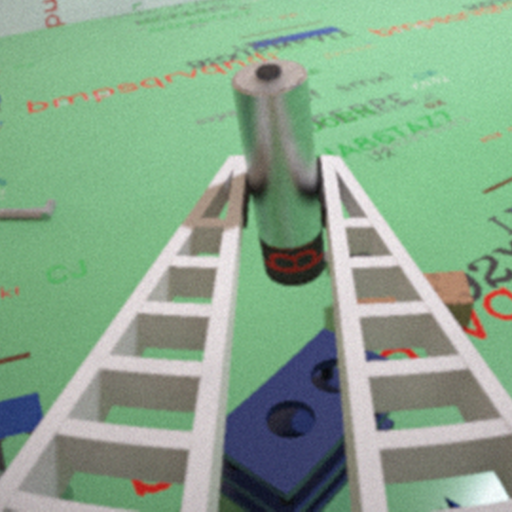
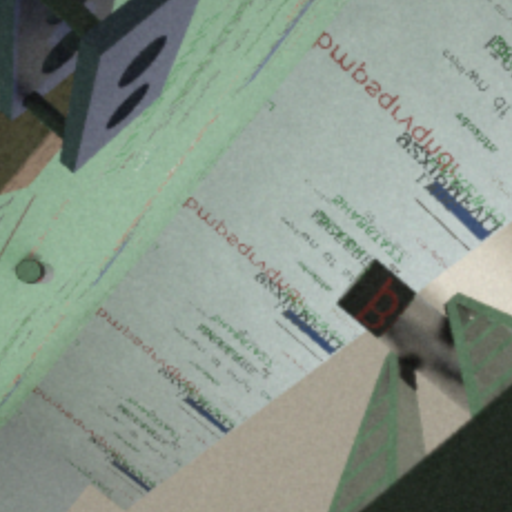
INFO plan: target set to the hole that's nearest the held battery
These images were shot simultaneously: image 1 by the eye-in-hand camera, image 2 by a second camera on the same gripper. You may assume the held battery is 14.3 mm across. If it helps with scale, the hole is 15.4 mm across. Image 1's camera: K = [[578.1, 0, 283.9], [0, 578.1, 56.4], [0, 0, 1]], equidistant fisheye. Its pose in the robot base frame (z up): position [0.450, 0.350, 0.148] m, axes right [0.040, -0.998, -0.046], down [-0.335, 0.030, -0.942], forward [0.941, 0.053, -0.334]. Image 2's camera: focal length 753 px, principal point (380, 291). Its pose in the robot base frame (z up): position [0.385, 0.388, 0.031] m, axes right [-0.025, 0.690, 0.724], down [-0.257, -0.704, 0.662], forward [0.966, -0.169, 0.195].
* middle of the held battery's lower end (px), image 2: (355, 280)
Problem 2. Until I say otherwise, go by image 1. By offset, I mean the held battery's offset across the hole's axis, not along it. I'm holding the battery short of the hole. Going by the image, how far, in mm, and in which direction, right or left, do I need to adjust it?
3.6 mm, left
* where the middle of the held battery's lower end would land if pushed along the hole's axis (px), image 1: (302, 424)
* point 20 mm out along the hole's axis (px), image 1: (287, 380)
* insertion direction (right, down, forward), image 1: [0.05, 0.94, 0.33]
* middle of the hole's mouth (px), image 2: (142, 61)
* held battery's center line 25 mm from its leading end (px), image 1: (283, 181)
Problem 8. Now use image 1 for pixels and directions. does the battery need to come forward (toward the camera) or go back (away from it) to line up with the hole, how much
back, 2.7 mm
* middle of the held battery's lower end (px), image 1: (295, 265)
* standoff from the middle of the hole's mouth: 66.9 mm
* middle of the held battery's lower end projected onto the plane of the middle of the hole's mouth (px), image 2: (128, 74)
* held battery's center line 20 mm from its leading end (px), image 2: (419, 334)
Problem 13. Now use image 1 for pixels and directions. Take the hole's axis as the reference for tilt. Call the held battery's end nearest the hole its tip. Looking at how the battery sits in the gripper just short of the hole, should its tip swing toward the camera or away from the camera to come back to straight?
Its tip should swing 5.4° toward the camera.
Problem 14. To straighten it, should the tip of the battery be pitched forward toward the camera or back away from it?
The tip should be pitched forward toward the camera.
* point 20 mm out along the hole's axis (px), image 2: (213, 126)
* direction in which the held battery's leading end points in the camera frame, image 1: [0.11, 0.90, 0.42]
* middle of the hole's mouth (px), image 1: (290, 418)
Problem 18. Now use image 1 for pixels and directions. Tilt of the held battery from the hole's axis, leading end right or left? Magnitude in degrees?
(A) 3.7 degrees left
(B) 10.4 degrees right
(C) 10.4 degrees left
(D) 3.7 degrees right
D
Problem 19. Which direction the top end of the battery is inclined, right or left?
It is inclined to the left.
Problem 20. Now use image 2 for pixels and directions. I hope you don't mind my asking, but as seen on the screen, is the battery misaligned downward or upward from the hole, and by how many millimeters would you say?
Downward, 4.2 mm
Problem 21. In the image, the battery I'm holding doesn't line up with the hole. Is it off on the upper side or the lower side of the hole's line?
lower
